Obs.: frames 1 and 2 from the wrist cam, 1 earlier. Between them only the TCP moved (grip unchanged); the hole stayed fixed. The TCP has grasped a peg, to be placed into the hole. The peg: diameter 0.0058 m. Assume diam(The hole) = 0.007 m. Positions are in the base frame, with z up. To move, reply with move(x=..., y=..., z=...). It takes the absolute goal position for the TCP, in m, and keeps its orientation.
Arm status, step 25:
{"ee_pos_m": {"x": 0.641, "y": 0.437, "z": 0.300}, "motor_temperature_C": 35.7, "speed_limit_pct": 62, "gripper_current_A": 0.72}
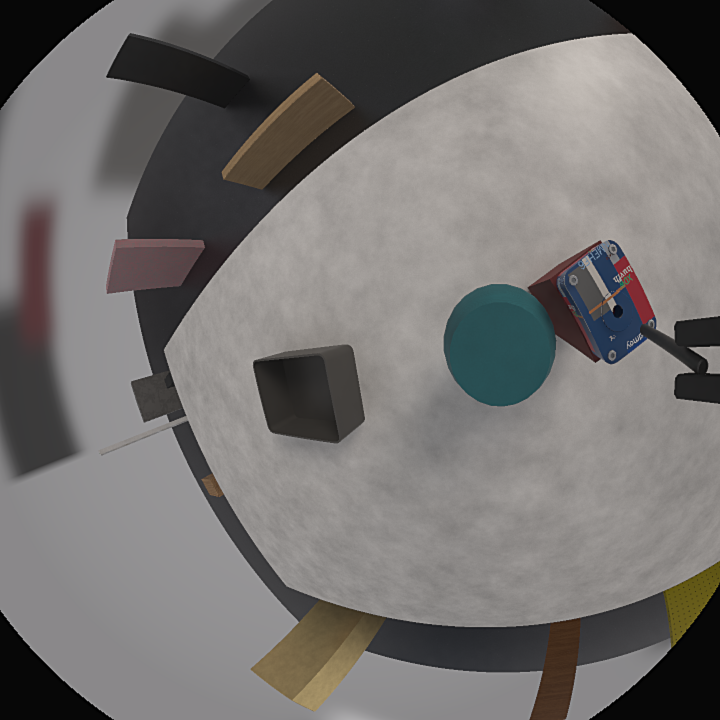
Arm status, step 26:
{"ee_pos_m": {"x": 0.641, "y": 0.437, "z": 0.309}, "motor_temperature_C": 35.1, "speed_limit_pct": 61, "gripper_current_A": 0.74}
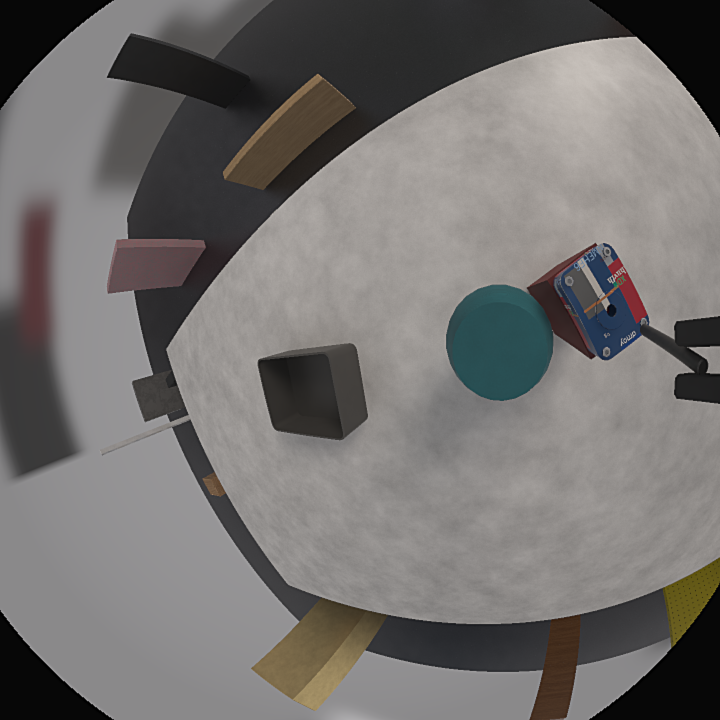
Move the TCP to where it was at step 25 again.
move(x=0.641, y=0.437, z=0.300)
